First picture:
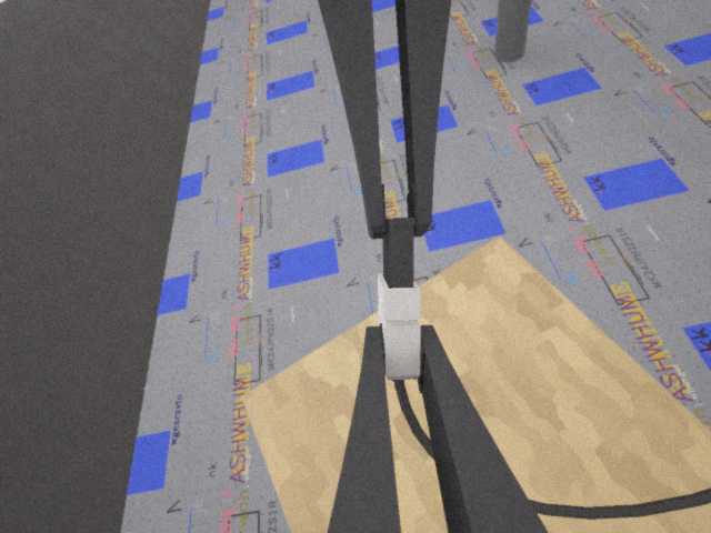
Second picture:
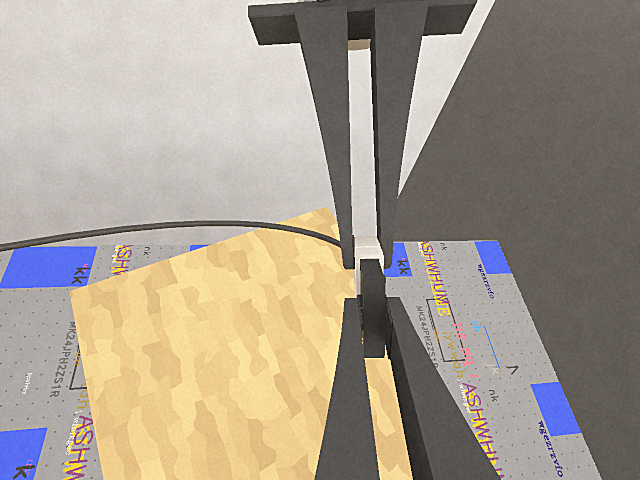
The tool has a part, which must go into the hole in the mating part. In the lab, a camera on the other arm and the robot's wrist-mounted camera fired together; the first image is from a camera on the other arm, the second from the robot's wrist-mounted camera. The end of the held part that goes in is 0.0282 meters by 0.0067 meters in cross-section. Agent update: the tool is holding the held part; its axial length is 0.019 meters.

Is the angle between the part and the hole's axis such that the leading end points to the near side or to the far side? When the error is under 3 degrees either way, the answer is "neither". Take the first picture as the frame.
neither

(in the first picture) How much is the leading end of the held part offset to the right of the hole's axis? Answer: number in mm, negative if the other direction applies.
0

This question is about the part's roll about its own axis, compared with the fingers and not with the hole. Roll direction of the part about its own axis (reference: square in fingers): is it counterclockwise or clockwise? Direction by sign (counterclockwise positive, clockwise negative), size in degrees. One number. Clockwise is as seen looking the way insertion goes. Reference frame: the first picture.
0
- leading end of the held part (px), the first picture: (396, 279)
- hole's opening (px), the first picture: (396, 280)
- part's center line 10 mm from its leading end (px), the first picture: (396, 248)
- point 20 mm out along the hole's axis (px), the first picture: (395, 216)
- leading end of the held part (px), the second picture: (369, 294)
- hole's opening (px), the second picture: (369, 293)
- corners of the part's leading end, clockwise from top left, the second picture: (360, 259), (378, 259), (378, 326), (361, 326)
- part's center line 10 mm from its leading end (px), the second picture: (371, 306)
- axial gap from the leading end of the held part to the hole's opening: 0 mm
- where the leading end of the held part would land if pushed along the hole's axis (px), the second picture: (369, 293)
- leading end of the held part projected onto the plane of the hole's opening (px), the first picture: (396, 280)
